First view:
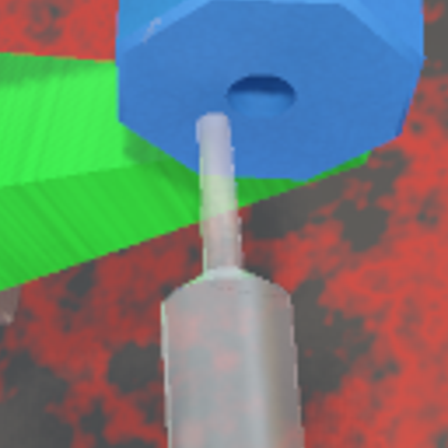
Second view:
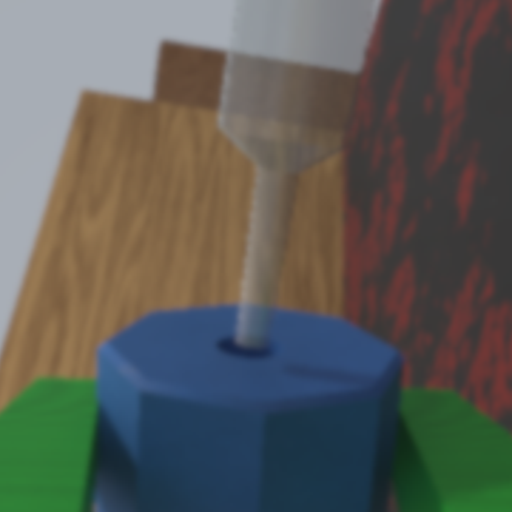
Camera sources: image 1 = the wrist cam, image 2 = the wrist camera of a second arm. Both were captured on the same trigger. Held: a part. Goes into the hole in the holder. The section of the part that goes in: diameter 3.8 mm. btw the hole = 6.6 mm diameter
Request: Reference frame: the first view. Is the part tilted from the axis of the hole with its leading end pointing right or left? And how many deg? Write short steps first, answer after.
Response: Leading end at (213, 121)
30 mm back along its center line: (233, 415)
If it were straight, that would be at (204, 407)
The difference has a component of 29.0 px right
At about 11.4 px/mm, that's 29.0 / 11.4 = 2.5 mm
Its tail end leans asin(2.5 / 30) = 5° that way, so its leading end points left
Answer: 5 degrees left
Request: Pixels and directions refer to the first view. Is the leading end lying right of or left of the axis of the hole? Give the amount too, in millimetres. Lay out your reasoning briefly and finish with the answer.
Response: Leading end at (213, 121), hole at (261, 96)
Gap along the axis ≈ 2.0 mm
Pushed straight in, it lands at (214, 104)
Its miss has a component of 46.6 px left
Scale that way ≈ 10.44 px/mm
Offset = 46.6 / 10.44 = 4.5 mm
Answer: 4.5 mm left
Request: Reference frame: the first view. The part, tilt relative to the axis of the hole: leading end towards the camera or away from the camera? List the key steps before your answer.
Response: If it were straight, the part would be seen about 54° from end-on
It's seen about 58° from end-on
Its tail end leans 58 - 54 = 4° away from the camera, so its leading end points towards the camera
Answer: Towards
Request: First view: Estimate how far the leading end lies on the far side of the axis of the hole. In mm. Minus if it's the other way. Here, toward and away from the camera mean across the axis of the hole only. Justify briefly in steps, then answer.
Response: The first view: leading end at (213, 121), hole at (261, 96)
The second view: leading end at (252, 343), hole at (249, 346)
Let g be the gap along the axis, d the offset away from the first view's camera, and s the offset to the right in the first view
s ≈ -4.5 mm
In the first view it looks 2.3 mm out along the axis: 0.8 g + 0.61 d + 0.01 s = 2.3
In the second view it looks 0.2 mm across the axis (right is positive): 0.97 d + 0.24 s = 0.2
Solving: g = 1.9 mm, d = 1.3 mm
Answer: 1.3
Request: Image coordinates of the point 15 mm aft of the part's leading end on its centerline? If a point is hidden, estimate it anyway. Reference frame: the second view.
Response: (276, 184)
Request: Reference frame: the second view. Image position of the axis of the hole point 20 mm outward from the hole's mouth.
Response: (262, 143)
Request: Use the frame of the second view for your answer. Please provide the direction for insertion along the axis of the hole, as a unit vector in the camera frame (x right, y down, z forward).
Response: [-0.04, 0.94, 0.33]
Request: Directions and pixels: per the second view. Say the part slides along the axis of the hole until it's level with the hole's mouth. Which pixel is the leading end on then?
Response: (250, 362)
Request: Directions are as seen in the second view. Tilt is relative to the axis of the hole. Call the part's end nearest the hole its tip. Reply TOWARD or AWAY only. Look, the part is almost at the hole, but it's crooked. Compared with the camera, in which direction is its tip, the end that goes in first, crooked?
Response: TOWARD
